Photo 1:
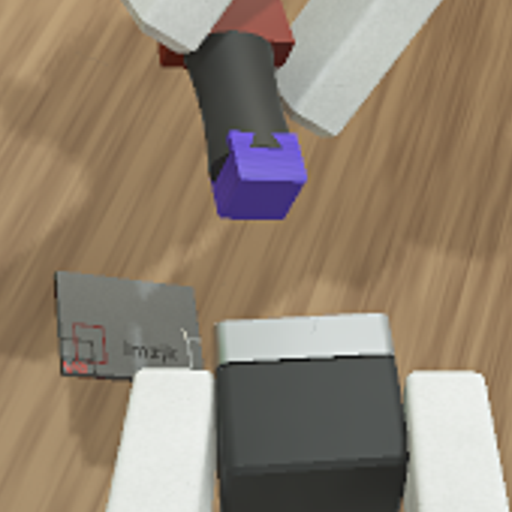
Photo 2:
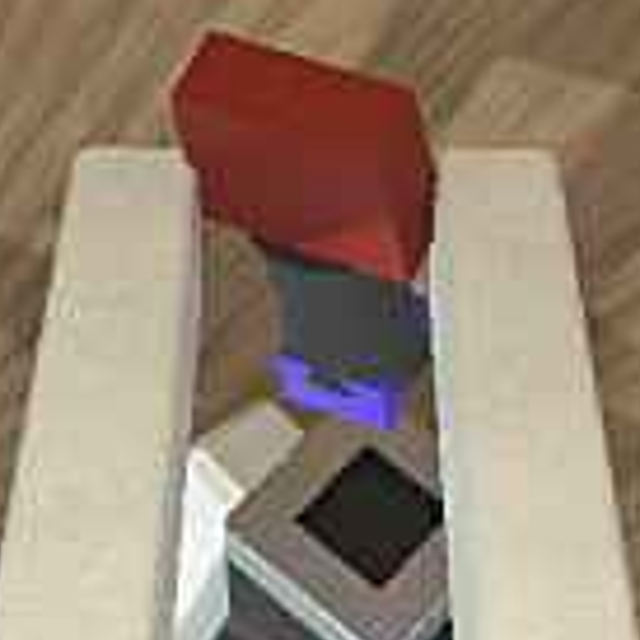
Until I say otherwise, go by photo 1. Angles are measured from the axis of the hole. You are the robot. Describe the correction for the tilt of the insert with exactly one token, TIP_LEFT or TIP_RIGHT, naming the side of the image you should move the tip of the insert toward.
TIP_LEFT
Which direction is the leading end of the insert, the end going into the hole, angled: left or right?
right
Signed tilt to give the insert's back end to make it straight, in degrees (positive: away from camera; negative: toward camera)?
+6°
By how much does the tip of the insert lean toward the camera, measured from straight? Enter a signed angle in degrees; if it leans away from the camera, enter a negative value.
-6°
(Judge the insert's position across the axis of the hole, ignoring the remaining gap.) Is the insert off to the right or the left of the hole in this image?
The left
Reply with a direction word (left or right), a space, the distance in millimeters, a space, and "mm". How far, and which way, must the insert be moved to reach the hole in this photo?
right 2 mm
